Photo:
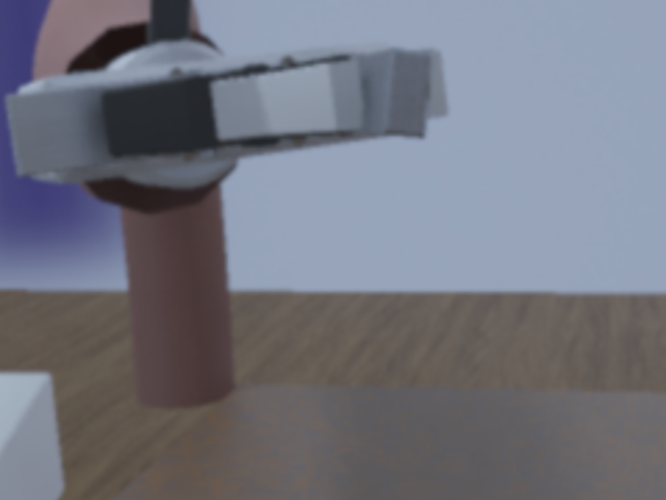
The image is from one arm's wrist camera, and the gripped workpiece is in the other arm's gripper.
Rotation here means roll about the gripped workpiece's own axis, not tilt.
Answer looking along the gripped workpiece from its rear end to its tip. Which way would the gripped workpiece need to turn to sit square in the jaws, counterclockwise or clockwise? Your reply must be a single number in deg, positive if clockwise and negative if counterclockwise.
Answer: 12
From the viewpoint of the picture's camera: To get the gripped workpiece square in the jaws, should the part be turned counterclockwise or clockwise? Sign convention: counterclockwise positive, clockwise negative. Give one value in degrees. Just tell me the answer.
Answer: 12
